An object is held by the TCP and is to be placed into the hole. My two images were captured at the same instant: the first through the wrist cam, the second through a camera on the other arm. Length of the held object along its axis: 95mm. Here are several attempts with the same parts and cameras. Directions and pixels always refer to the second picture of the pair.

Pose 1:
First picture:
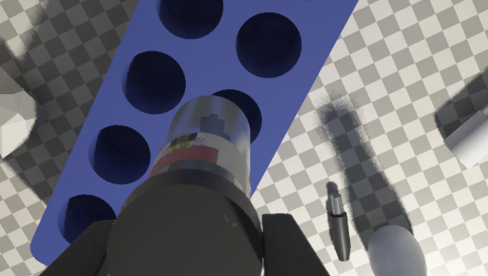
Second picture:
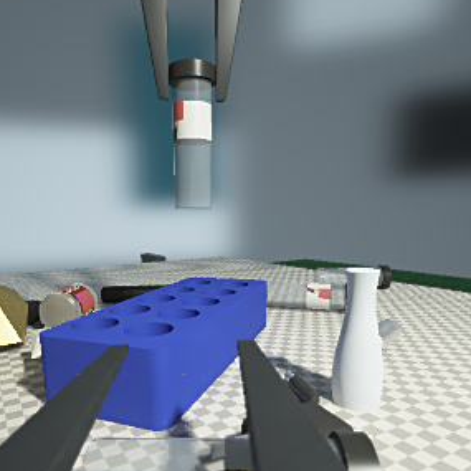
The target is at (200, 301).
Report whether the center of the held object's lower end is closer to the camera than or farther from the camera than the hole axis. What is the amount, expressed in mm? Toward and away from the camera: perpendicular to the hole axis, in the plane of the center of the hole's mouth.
13.5 mm farther

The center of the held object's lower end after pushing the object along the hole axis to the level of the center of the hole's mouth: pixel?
(195, 297)

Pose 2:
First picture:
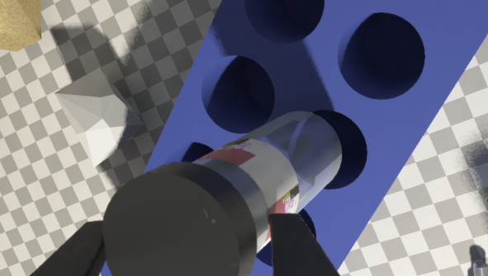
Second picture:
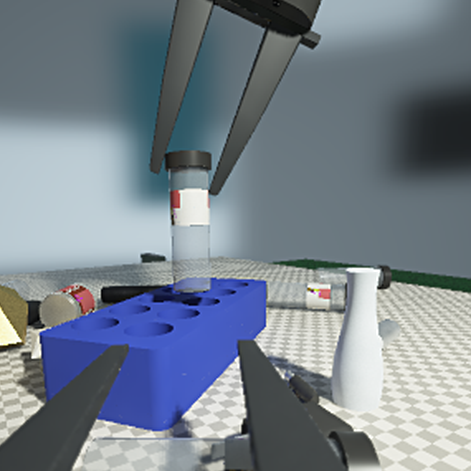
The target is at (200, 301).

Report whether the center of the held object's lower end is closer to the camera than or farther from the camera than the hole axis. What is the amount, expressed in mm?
1.0 mm farther

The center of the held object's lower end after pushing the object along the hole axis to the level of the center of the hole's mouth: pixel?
(192, 301)
